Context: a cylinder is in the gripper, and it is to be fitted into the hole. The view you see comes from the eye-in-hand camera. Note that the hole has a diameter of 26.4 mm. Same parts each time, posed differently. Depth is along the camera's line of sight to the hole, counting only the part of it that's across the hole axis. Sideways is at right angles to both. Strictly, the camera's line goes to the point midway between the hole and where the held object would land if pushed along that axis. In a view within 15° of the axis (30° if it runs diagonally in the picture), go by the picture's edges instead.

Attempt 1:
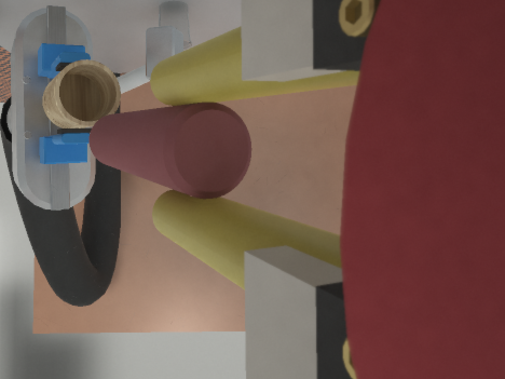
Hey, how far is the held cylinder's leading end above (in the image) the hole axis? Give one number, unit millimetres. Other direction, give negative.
-21.7
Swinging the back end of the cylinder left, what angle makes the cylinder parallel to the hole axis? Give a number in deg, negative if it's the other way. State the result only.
-2
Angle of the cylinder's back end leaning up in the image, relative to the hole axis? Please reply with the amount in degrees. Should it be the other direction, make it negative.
-2
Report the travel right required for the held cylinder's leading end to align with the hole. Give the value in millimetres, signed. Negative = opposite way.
-10.9
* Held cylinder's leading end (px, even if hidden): [114, 139]

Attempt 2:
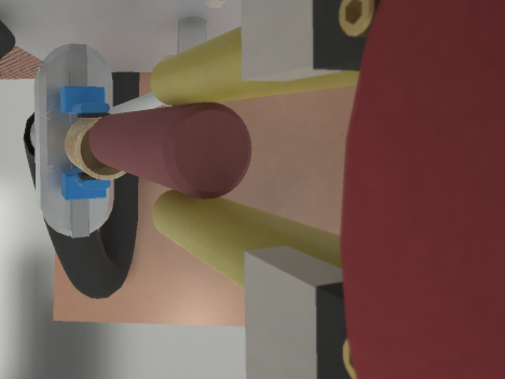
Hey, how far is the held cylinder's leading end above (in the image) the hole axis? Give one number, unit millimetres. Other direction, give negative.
5.0
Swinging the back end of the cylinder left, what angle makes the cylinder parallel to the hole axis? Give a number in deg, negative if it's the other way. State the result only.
0
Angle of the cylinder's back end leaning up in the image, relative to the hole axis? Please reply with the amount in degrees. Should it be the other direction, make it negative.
1
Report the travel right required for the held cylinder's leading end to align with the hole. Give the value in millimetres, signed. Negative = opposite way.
0.2
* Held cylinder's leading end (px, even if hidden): [114, 139]

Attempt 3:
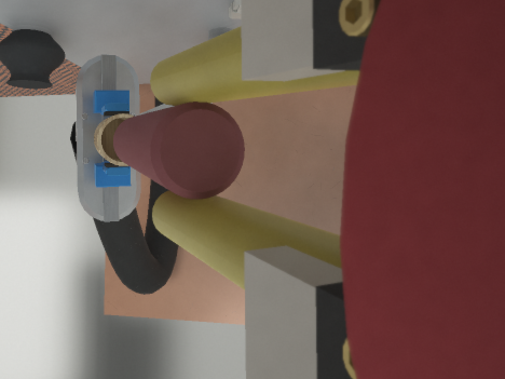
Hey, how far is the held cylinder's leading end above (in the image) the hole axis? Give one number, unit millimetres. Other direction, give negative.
0.0
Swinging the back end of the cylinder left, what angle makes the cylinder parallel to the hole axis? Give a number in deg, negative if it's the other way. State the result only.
0
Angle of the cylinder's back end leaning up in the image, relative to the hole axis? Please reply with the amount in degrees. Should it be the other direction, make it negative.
0
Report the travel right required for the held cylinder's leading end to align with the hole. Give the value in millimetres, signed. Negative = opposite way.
-0.4
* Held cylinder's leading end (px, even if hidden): [138, 141]

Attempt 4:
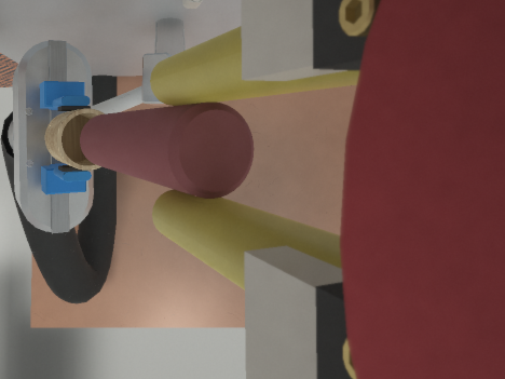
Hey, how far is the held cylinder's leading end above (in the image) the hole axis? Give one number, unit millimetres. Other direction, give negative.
0.1
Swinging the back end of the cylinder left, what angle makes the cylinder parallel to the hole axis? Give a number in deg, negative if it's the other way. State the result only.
0
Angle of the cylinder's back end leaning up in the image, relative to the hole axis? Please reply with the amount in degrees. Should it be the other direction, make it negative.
0
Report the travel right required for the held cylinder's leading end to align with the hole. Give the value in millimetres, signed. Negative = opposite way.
-2.5
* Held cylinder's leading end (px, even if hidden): [105, 140]

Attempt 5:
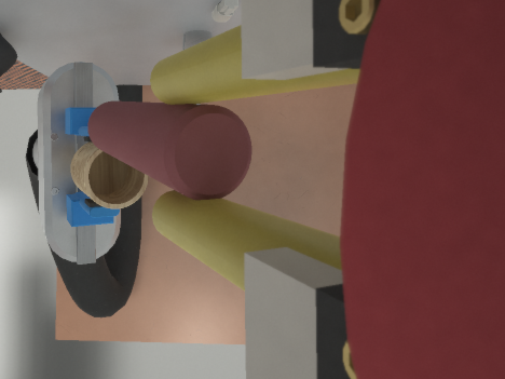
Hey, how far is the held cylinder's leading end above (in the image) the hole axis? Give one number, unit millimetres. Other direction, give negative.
22.7
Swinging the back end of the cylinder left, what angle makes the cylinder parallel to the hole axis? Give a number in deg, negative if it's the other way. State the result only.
0
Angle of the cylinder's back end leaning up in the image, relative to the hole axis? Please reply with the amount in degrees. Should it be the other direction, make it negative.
-4
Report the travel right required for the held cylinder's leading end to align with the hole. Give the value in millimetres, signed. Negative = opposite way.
2.5
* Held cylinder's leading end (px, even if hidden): [113, 126]

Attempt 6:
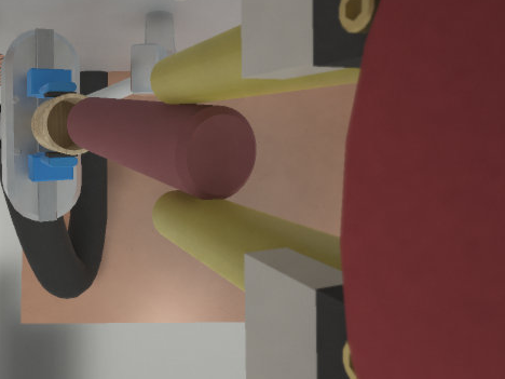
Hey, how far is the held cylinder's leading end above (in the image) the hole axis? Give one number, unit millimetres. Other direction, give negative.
0.0
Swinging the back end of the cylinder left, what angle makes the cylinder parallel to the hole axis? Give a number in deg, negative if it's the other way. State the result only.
3
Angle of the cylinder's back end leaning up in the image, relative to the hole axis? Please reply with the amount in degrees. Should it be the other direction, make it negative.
-5
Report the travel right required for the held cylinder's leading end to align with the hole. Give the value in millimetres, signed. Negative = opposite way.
-2.5
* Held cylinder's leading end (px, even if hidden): [92, 123]

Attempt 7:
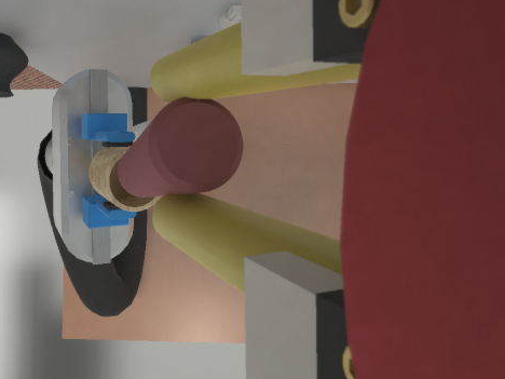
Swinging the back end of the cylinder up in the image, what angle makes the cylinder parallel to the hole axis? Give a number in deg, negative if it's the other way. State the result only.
-5
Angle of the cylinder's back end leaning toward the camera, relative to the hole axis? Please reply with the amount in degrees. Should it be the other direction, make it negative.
12
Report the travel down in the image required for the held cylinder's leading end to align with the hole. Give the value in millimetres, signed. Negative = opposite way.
4.8
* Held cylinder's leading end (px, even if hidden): [142, 171]
